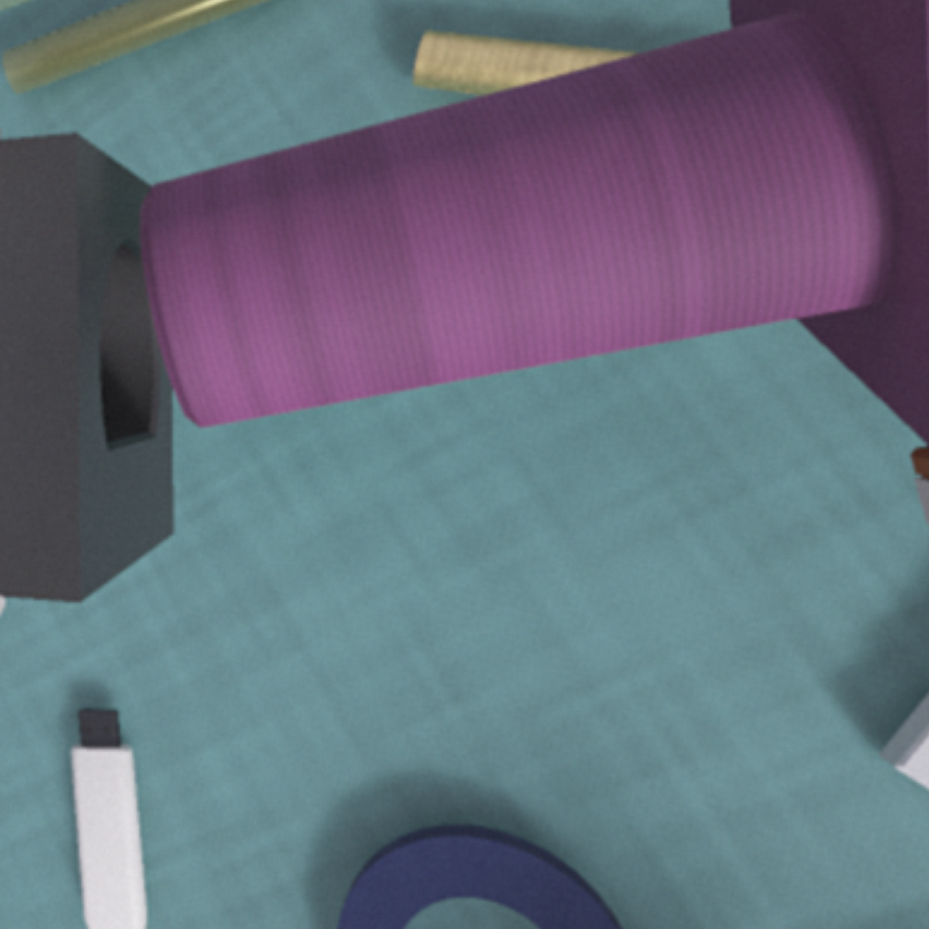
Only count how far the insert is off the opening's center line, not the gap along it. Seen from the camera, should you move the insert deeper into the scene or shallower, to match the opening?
Deeper
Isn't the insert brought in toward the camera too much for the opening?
Yes
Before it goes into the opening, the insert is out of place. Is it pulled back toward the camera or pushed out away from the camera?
Pulled back
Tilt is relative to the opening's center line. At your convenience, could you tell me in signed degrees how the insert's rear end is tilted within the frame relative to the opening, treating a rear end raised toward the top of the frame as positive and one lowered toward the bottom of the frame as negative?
+11°
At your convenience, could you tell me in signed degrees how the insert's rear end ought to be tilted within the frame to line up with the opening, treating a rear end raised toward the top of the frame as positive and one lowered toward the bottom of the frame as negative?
-11°
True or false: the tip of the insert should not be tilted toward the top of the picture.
False
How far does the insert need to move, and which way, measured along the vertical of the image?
5.0 mm toward the bottom
